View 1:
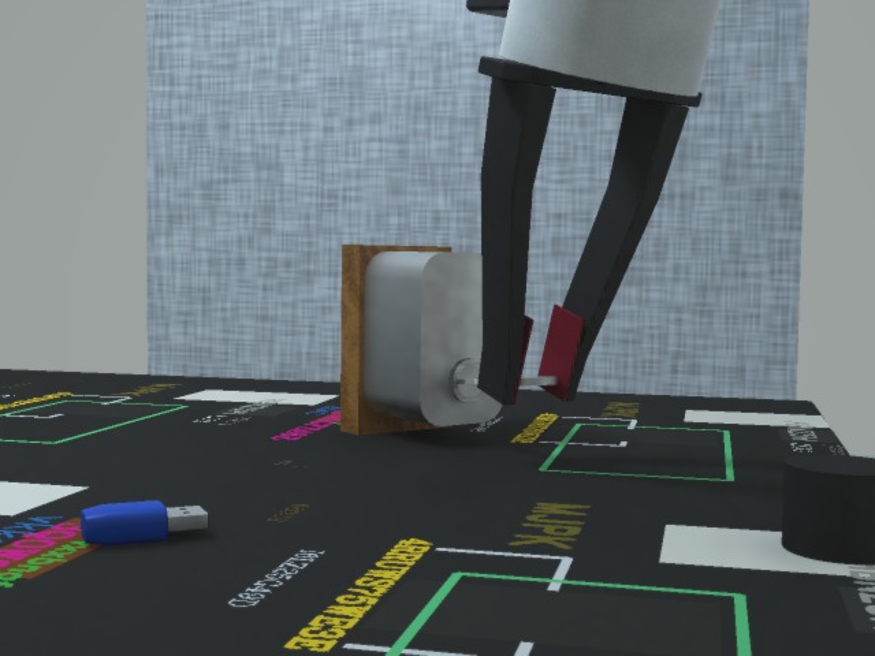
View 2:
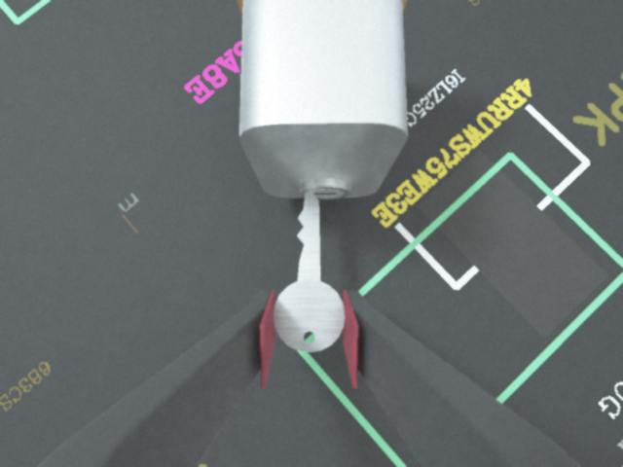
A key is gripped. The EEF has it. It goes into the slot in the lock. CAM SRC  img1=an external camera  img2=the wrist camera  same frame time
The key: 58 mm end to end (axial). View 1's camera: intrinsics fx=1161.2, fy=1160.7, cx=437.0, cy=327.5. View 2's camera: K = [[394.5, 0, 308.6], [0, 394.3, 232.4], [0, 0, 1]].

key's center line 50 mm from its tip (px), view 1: (533, 381)
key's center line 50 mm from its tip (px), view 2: (309, 328)
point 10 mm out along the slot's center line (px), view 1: (484, 383)
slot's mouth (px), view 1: (470, 381)

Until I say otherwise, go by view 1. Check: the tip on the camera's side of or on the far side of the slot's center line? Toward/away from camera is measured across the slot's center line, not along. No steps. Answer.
camera's side

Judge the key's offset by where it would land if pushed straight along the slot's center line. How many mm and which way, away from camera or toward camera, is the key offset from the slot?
6.6 mm toward the camera.
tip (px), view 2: (308, 194)
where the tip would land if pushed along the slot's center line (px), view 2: (308, 193)
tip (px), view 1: (458, 381)
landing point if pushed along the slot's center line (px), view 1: (458, 381)

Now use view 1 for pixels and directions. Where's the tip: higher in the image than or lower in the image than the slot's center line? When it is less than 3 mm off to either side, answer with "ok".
ok
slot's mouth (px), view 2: (325, 193)
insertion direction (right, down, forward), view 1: [-0.57, -0.06, 0.82]
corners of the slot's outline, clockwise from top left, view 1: (463, 379), (478, 378), (478, 383), (462, 384)

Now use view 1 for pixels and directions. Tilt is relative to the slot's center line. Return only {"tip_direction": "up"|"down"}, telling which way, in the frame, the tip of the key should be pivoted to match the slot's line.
{"tip_direction": "up"}

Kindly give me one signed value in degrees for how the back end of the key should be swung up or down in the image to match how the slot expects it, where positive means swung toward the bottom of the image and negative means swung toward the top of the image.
+6°
